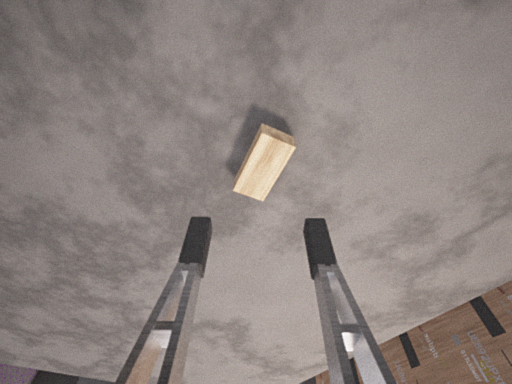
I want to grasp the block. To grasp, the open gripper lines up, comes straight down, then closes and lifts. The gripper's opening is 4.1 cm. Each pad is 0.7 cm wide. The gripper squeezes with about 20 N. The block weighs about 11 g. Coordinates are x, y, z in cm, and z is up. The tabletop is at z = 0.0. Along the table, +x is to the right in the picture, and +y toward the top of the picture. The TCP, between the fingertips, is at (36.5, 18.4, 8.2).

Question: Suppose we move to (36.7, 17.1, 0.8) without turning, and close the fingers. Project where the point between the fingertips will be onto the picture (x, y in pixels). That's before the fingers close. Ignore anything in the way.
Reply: (261, 161)

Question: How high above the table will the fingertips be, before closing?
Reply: 0.8 cm

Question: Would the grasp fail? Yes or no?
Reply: No

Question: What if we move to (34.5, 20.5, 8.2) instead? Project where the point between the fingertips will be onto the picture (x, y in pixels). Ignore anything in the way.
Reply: (208, 186)

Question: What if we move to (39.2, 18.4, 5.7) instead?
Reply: (310, 189)

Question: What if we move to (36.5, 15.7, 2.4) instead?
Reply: (258, 191)

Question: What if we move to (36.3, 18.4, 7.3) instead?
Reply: (255, 209)

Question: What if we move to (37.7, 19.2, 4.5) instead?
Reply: (281, 164)

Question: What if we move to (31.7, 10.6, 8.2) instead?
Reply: (182, 310)

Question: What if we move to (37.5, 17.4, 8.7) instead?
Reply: (280, 248)
